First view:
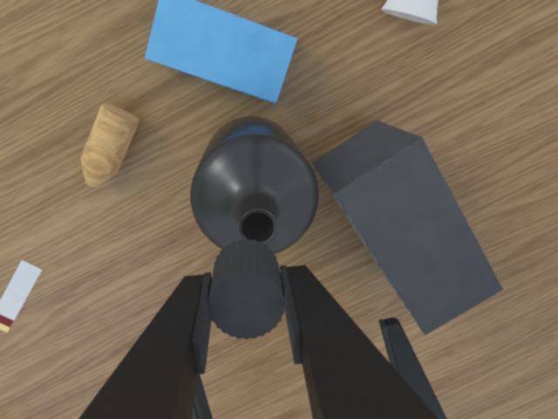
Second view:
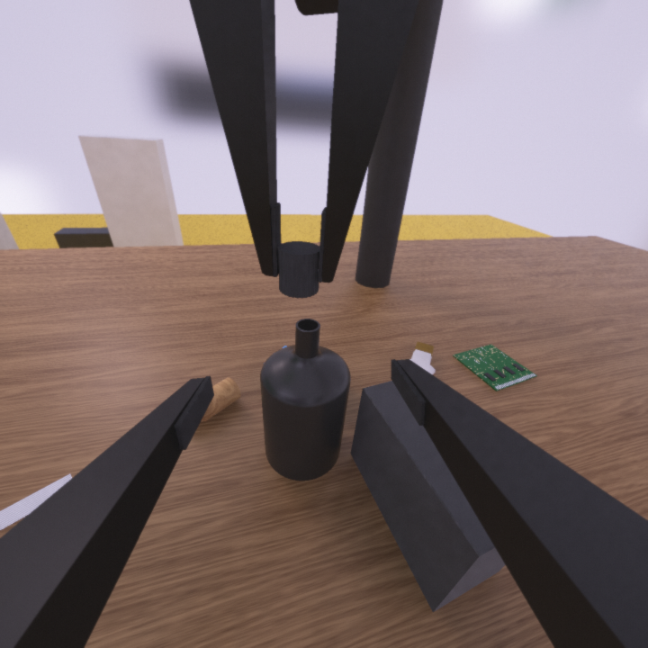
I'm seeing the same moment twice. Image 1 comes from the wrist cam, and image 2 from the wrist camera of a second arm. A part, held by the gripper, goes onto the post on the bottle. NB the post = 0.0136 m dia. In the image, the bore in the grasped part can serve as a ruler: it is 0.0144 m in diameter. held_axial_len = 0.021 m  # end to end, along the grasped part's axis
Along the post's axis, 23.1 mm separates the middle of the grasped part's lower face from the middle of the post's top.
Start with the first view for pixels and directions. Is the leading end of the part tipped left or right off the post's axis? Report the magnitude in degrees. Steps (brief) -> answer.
Leading end at x=246, y=269
20 mm back along its center line: x=247, y=304
If it were straight, that would be at x=247, y=304
The difference has a component of 0.0 px left
At about 3.95 px/mm, that's 0.0 / 3.95 = 0.0 mm
Its back end leans asin(0.0 / 20) = 0° that way
So: 0°
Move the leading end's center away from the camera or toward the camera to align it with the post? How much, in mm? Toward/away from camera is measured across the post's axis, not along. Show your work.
The first view: leading end at x=246, y=269, post at x=257, y=227
The second view: leading end at x=299, y=288, post at x=307, y=324
Let g be the gap along the axis, d the offset away from the first view's camera, and s the offset to the right in the first view
s ≈ -4.4 mm
In the first view it looks 12.0 mm out along the axis: 0.35 g + 0.93 d + 0.04 s = 12.0
In the second view it looks 17.5 mm out along the axis: 0.84 g - 0.53 d - 0.1 s = 17.5
Solving: g = 23.1 mm, d = 4.4 mm
So: toward, 4.4 mm
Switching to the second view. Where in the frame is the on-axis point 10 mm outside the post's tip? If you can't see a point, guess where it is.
x=308, y=308
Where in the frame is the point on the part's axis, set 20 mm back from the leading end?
x=299, y=249
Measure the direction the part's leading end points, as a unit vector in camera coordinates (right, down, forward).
[-0.06, 0.84, 0.54]
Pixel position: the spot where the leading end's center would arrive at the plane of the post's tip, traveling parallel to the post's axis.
x=298, y=327
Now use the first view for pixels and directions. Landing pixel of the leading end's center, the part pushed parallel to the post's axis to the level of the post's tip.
x=245, y=239
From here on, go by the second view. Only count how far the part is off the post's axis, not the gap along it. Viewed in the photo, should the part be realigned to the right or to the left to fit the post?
Right
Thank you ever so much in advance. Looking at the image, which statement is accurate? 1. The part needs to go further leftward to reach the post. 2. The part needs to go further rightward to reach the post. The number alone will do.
2
